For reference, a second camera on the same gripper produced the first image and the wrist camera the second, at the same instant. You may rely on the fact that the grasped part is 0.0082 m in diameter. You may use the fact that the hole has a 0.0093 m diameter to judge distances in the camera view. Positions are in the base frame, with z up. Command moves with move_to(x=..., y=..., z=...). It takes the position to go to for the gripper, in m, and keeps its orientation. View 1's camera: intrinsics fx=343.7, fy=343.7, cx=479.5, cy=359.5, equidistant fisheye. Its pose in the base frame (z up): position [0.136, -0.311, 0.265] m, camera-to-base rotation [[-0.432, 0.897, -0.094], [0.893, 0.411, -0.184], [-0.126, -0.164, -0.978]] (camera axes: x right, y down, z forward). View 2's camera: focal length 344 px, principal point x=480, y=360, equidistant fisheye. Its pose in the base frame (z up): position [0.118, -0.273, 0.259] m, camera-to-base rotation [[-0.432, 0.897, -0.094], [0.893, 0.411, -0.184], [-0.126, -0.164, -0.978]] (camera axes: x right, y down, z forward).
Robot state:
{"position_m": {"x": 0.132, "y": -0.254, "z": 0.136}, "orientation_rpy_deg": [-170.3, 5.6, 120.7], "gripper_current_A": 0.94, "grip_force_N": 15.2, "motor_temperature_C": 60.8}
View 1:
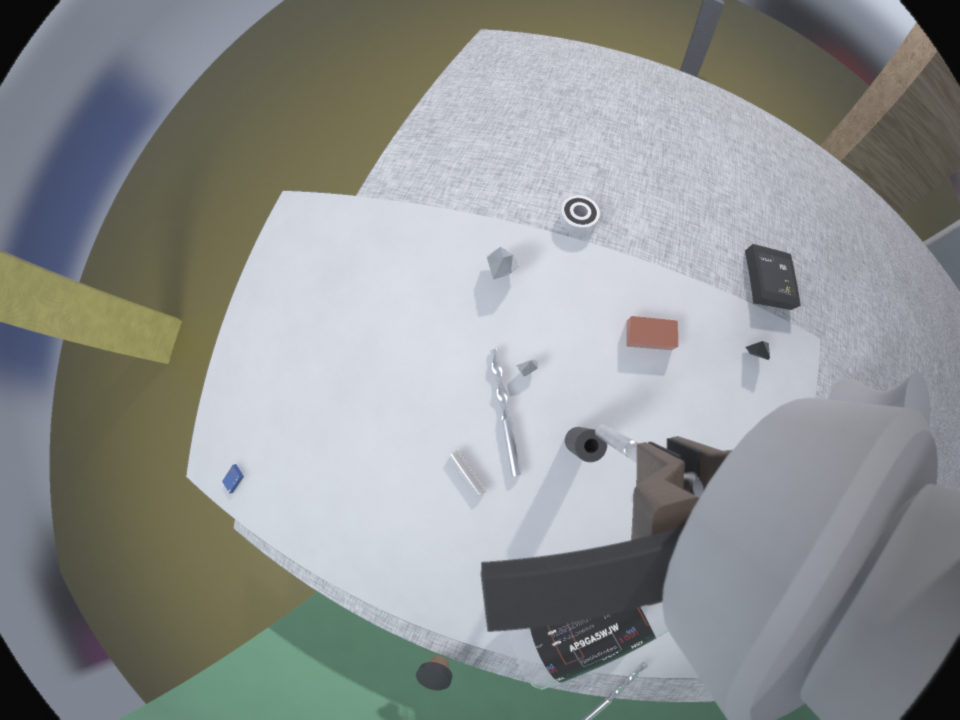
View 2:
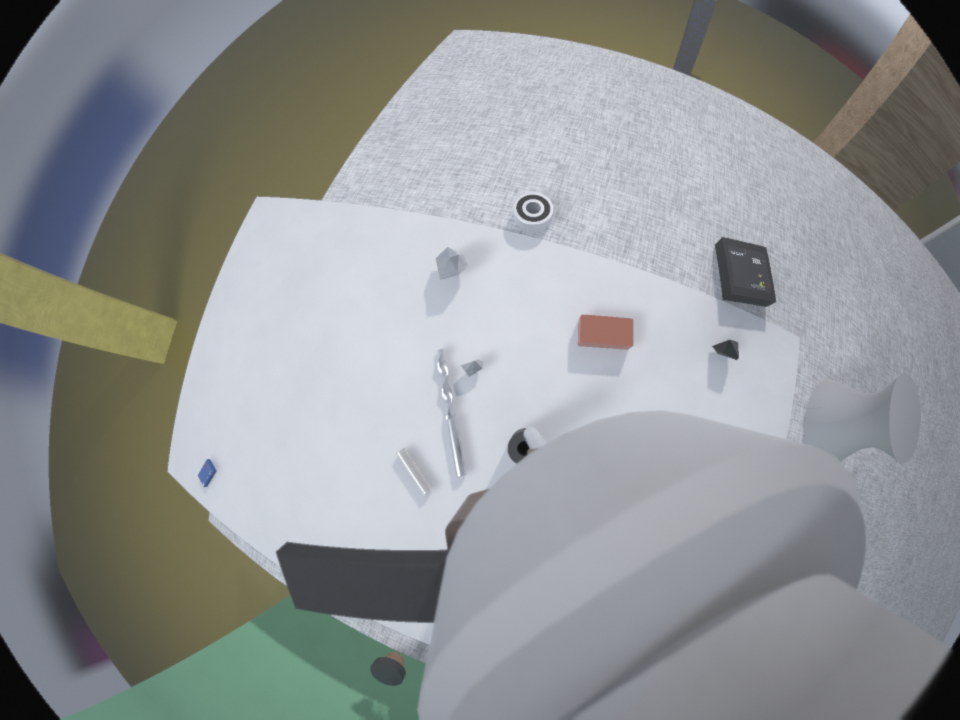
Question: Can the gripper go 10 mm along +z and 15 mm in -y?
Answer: move_to(x=0.132, y=-0.269, z=0.146)
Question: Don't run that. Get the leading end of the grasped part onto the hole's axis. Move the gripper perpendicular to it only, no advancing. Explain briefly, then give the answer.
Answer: Now at {"x": 0.132, "y": -0.254, "z": 0.136}
Move by {"x": 0.010, "y": 0.001, "z": 0.000}
x: 0.132 + 0.010 = 0.142
y: -0.254 + 0.001 = -0.253
z: 0.136 + 0.000 = 0.136
=> move_to(x=0.142, y=-0.253, z=0.136)
